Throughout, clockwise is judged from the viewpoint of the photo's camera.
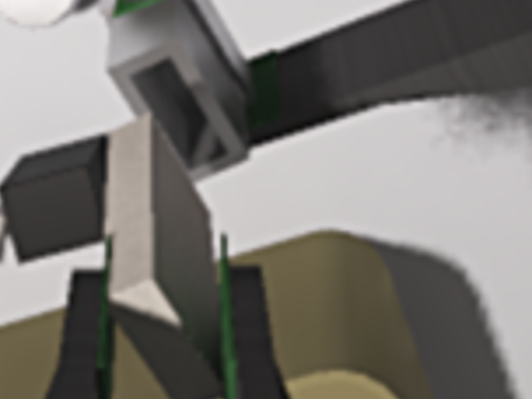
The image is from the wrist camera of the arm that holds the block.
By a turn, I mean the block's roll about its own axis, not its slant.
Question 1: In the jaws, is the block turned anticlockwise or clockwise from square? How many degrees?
27° anticlockwise
